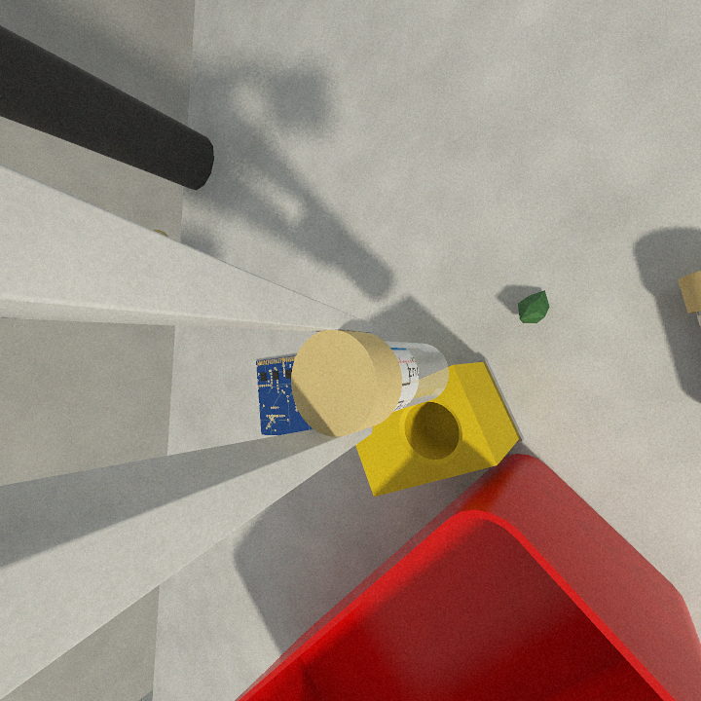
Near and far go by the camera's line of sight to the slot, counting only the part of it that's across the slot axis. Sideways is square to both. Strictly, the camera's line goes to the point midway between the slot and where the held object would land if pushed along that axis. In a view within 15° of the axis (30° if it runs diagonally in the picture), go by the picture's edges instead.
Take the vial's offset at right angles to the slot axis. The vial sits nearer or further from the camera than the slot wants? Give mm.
Nearer, 11.5 mm.

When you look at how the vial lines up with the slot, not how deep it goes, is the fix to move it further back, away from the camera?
Yes

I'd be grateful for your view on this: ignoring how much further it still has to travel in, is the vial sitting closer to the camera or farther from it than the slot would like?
closer

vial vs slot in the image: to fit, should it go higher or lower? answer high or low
low

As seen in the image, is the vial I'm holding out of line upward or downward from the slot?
upward
